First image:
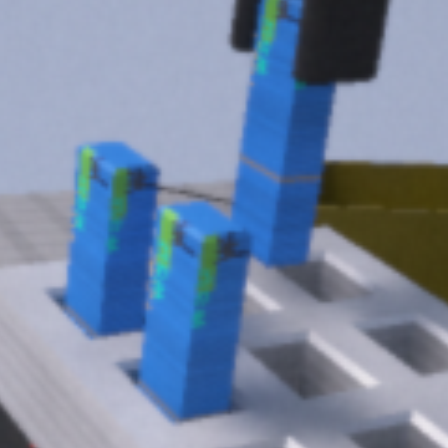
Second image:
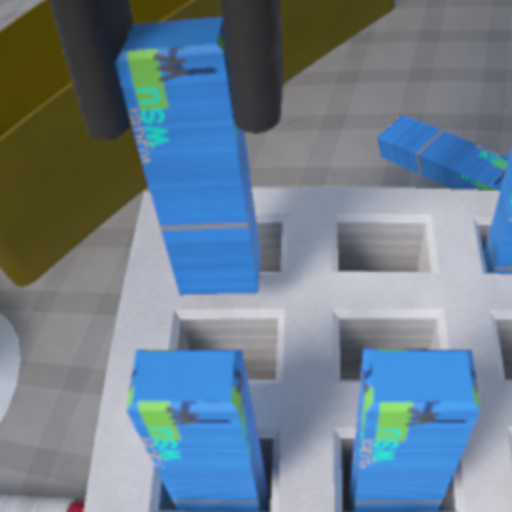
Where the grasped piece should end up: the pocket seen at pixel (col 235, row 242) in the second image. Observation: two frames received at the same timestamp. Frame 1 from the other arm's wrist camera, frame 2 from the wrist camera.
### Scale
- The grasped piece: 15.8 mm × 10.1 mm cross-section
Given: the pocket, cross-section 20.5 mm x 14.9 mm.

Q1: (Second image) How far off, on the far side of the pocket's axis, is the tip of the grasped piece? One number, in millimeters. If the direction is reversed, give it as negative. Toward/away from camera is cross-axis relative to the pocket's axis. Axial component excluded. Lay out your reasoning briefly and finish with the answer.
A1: The second image: leading end at (221, 277), pocket at (235, 242)
The first image: leading end at (266, 253), pocket at (324, 275)
Let g be the gap along the axis, d the offset away from the second image's camera, and s the offset to the right in the second image
s ≈ -4.2 mm
In the second image it looks -6.6 mm out along the axis: 0.68 g + 0.74 d + 0.01 s = -6.6
In the first image it looks 2.6 mm out along the axis: 0.92 g + 0.31 d - 0.25 s = 2.6
Solving: g = 6.8 mm, d = -15.1 mm
Answer: -15.1

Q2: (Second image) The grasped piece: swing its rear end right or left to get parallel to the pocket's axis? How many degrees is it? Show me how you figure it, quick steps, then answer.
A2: Leading end at (221, 277)
50 mm back along its center line: (179, 67)
If it were straight, that would be at (185, 71)
The difference has a component of 5.8 px left
At about 6.63 px/mm, that's 5.8 / 6.63 = 0.9 mm
Its rear end leans asin(0.9 / 50) = 1° that way, so its leading end points right
Answer: 1° right

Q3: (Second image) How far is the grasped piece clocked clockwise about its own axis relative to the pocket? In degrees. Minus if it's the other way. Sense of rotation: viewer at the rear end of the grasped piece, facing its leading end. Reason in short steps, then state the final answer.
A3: Across its leading end, its midline runs from (187, 278) to (255, 276)
Matched to the pocket, that would run from (187, 278) to (255, 276)
So it's rolled about 0°
Answer: 0

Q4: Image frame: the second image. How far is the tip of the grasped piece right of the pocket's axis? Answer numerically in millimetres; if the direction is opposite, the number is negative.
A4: -4.2

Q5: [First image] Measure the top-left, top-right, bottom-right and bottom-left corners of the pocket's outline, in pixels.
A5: (270, 261), (324, 253), (379, 290), (323, 299)

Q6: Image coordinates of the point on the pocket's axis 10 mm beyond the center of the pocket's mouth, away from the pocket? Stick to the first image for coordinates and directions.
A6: (330, 234)

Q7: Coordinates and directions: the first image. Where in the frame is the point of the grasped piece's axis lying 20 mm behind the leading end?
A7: (279, 166)

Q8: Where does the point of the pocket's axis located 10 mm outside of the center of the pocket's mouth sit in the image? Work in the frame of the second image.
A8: (230, 211)

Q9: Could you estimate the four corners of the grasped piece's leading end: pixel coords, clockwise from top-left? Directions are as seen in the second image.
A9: (190, 263), (256, 261), (254, 292), (185, 294)

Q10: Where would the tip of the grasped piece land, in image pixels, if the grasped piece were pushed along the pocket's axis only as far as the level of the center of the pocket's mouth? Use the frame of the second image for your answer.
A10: (225, 298)

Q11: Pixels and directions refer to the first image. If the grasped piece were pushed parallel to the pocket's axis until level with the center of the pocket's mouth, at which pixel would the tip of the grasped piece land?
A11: (262, 282)

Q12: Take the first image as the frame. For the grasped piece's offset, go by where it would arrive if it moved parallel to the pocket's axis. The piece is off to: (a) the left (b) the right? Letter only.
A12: a

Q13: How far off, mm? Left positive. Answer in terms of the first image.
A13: 13.1 mm
